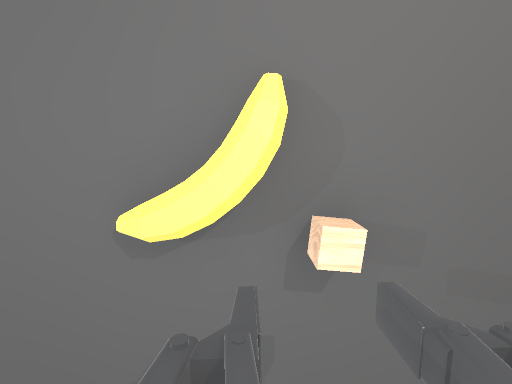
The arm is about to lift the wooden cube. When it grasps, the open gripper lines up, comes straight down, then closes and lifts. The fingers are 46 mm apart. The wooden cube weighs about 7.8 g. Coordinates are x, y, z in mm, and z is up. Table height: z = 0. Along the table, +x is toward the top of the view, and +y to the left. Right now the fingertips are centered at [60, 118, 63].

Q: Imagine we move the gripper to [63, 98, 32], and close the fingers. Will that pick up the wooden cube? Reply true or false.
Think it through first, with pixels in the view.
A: Open fingertips: [295, 264] and [387, 262]
Their height above the table: 32 mm
Way in: clear.
Between the pads: nothing. They close 8 mm short of it.
Answer: false

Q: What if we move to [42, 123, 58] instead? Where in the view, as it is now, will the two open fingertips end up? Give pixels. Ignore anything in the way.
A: [244, 343] and [356, 338]

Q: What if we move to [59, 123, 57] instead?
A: [244, 302] and [357, 298]

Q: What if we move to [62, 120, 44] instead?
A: [251, 280] and [352, 277]

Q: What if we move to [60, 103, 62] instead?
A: [297, 305] and [414, 301]

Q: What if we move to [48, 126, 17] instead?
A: [238, 281] and [321, 278]

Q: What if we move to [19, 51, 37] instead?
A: [388, 351] and [477, 348]
